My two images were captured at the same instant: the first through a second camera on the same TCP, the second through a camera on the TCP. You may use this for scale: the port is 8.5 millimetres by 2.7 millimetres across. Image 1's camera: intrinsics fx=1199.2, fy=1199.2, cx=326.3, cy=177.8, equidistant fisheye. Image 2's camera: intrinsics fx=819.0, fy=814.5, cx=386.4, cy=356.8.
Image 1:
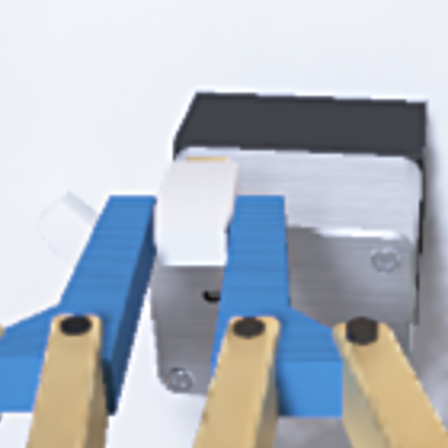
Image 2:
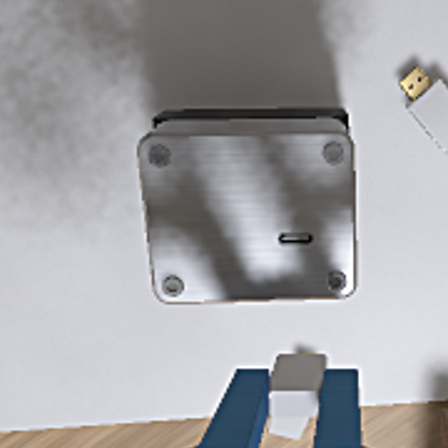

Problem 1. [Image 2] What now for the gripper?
Swing the held USB connector's tail end 6 deg right, pivoting on its tip. Shift the held USB connector 1.7 mm left and 32.0 mm toward the camera. Then guide it straight in.
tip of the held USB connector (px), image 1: (207, 161)
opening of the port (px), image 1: (224, 297)
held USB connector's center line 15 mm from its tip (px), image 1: (199, 203)
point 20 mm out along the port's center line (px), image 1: (205, 358)
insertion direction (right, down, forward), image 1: [0.11, -0.49, 0.86]
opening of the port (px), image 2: (295, 238)
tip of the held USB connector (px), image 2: (304, 357)
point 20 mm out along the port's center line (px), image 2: (295, 259)
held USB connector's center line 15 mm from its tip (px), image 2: (299, 379)
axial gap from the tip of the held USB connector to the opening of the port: 2.5 mm
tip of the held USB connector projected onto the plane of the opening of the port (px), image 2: (304, 353)
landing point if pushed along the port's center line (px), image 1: (210, 154)

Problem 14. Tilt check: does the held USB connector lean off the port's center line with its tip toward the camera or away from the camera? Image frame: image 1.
away

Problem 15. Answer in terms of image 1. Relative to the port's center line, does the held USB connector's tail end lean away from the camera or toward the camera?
toward
